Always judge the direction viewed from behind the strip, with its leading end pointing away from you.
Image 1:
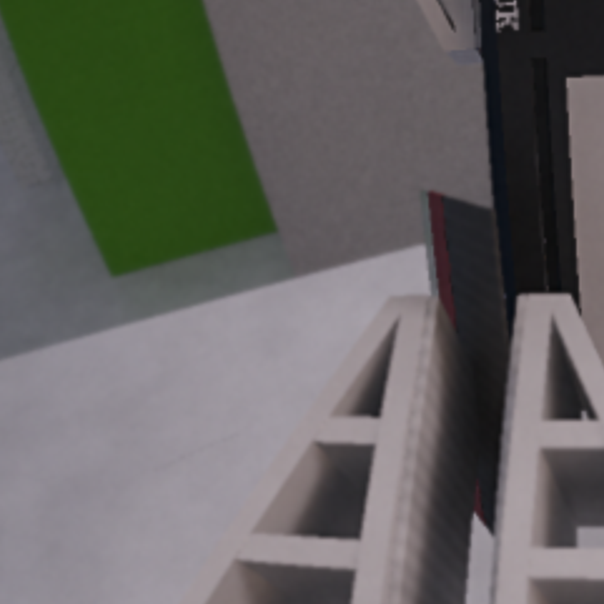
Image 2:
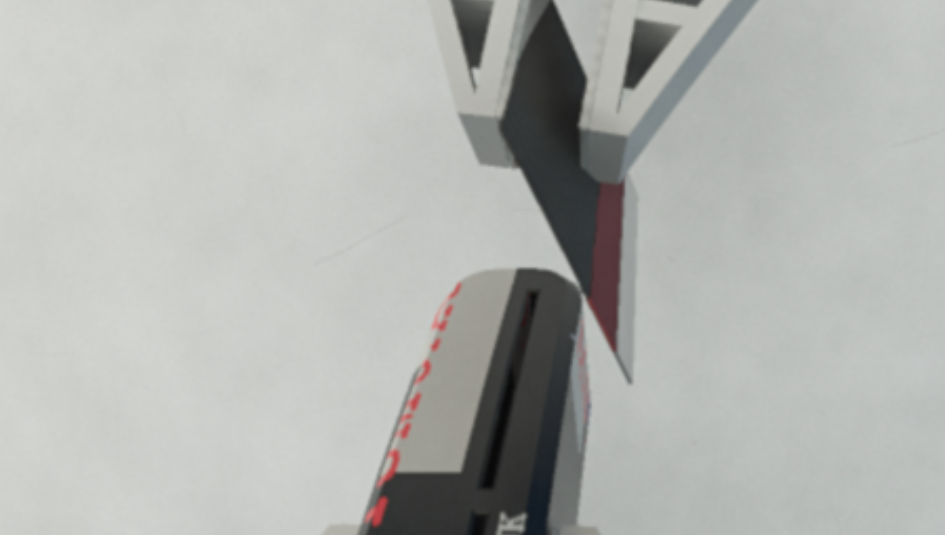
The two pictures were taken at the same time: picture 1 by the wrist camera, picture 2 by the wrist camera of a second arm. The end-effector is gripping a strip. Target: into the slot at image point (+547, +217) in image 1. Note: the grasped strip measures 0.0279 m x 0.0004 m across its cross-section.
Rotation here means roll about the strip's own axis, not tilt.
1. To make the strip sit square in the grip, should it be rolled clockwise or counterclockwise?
Clockwise
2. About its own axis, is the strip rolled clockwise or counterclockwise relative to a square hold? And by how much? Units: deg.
Counterclockwise, 4°
